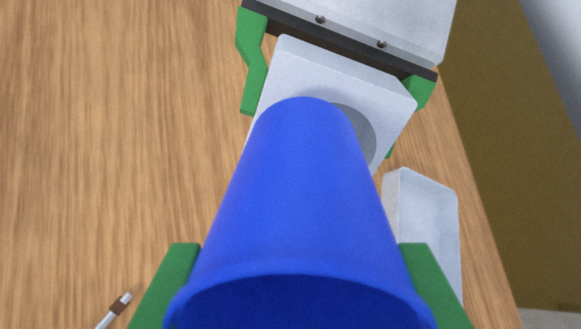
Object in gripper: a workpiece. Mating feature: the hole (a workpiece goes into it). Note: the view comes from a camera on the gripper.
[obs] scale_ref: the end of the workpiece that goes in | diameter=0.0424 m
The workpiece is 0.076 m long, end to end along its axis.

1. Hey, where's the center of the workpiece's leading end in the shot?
(302, 145)

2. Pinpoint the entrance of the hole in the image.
(325, 149)

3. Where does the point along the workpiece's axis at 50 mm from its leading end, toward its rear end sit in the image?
(300, 245)

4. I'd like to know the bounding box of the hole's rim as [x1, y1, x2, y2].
[275, 102, 376, 188]

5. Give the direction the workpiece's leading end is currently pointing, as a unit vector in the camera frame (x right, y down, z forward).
[0.04, -0.59, 0.80]

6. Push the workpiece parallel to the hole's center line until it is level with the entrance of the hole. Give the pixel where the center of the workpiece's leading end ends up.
(301, 120)

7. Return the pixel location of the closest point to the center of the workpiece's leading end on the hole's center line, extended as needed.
(329, 176)

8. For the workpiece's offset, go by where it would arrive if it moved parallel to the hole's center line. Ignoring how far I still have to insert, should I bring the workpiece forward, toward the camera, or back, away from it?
I should bring it back.

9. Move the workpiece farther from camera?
Yes

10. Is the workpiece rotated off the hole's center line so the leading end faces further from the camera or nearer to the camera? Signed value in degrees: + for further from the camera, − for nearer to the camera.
-1.4

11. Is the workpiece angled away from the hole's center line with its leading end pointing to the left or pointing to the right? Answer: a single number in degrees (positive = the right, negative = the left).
1.9

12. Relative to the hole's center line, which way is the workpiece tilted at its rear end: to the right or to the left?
left
